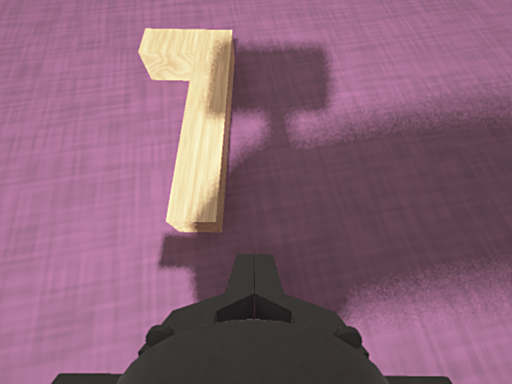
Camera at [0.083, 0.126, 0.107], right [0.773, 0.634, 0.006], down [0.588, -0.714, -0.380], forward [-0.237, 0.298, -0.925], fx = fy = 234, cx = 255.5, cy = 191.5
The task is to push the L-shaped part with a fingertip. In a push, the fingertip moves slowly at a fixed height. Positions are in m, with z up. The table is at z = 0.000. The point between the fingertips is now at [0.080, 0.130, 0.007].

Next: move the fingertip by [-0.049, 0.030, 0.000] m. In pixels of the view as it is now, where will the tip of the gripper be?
[216, 155]

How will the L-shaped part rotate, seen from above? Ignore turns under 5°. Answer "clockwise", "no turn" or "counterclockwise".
clockwise
